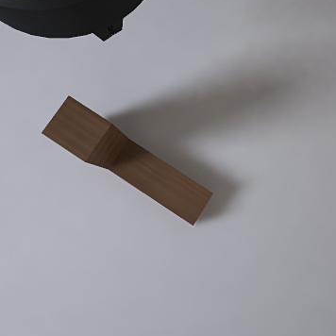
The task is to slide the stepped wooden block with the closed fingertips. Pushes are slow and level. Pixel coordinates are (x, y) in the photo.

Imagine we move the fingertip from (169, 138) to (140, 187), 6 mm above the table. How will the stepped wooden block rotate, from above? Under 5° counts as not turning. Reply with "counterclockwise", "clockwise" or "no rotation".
clockwise

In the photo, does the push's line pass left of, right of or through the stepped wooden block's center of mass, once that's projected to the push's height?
Right of it

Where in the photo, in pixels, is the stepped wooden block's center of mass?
(112, 150)

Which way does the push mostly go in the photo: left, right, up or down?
down
